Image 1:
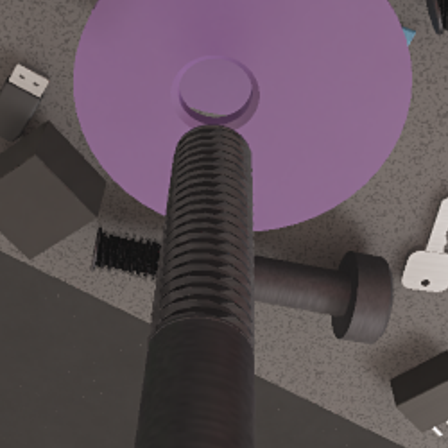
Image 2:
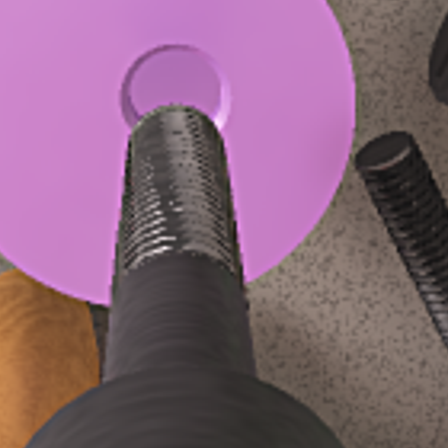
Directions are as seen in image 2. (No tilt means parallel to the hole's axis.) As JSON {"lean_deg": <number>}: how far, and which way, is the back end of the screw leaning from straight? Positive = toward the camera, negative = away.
{"lean_deg": 2}
